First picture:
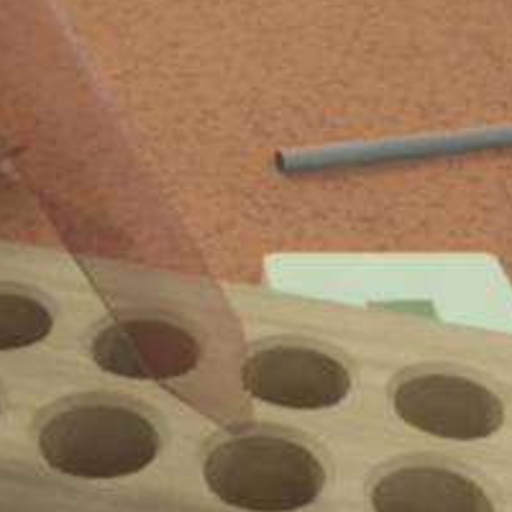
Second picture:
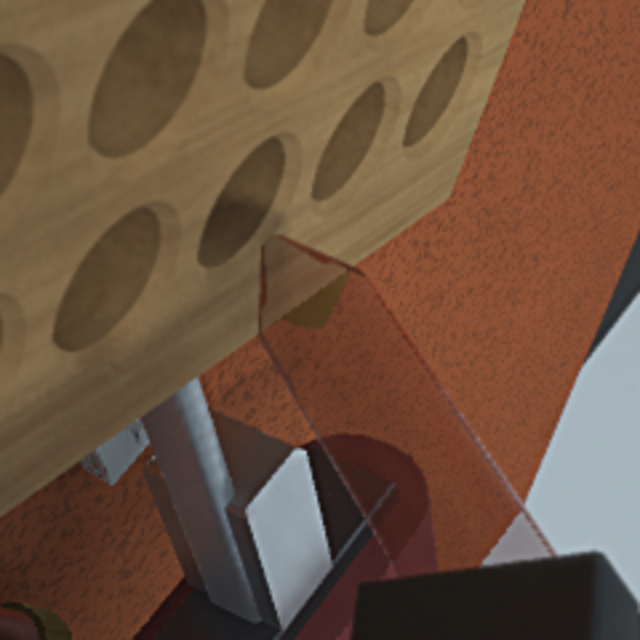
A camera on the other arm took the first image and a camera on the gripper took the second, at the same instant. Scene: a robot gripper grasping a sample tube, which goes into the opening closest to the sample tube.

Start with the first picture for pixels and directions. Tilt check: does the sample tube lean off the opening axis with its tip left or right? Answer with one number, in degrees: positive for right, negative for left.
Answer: 33

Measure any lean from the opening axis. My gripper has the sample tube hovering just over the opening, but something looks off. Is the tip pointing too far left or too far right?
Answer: Too far right.
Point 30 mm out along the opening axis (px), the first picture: [289, 215]
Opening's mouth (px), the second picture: [251, 210]
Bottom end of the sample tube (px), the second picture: [275, 247]

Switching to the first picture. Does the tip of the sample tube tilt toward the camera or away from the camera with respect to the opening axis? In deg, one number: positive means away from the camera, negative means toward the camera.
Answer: -10

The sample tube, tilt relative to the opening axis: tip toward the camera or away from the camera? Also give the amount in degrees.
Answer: Toward, 10 degrees
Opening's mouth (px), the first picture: [265, 464]
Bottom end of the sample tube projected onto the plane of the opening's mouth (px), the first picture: [241, 460]

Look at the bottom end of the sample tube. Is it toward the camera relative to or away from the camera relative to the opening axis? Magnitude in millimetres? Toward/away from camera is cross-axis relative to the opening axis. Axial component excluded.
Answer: 0 mm

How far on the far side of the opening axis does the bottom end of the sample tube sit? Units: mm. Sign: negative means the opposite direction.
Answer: 0
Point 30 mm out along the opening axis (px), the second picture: [522, 384]
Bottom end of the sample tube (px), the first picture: [243, 428]
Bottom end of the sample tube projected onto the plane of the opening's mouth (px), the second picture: [234, 220]
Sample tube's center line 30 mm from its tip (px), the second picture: [417, 470]

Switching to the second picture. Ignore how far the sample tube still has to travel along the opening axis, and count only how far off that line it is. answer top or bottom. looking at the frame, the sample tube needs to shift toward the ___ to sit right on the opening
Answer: top

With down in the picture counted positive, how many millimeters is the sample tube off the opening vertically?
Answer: 2 mm
